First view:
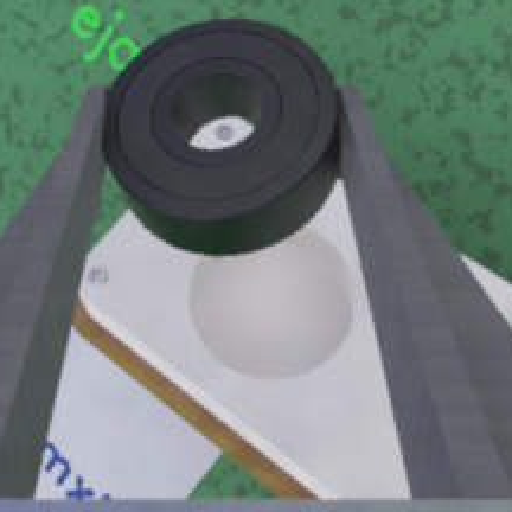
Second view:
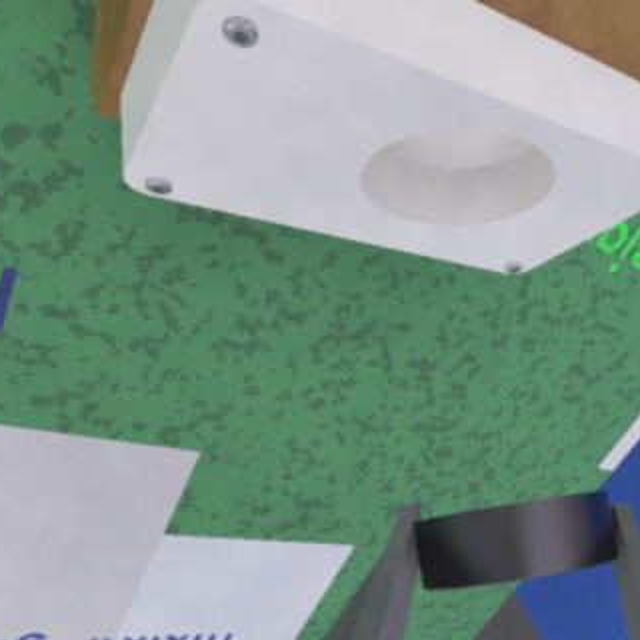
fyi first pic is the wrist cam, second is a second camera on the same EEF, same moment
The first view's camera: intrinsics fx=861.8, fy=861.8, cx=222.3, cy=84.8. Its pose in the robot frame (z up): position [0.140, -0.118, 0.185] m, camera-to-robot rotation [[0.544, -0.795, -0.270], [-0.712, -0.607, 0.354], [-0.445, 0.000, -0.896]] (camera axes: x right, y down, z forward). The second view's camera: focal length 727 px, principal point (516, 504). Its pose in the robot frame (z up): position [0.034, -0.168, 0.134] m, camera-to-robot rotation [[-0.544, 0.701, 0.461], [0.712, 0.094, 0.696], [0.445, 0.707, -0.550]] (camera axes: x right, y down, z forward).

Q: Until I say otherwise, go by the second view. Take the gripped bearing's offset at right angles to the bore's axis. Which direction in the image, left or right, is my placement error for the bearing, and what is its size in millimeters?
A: Right, 6 mm
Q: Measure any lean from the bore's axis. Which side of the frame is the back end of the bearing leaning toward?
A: Right
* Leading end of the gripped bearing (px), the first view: (228, 152)
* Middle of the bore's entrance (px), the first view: (271, 295)
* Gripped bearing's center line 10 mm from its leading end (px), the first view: (218, 117)
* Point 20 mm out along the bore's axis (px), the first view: (270, 256)
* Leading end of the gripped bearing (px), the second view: (510, 506)
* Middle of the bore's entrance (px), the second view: (459, 183)
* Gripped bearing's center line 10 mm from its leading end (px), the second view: (519, 561)
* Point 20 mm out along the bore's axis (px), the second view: (465, 289)
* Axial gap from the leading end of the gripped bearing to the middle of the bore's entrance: 60 mm
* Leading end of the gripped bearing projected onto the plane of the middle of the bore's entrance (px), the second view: (490, 182)
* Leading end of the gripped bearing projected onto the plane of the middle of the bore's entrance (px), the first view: (244, 295)
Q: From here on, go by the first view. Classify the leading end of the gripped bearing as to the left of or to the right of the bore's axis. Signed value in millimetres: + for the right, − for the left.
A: -6
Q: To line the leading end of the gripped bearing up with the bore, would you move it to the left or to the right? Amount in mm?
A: 6 mm right
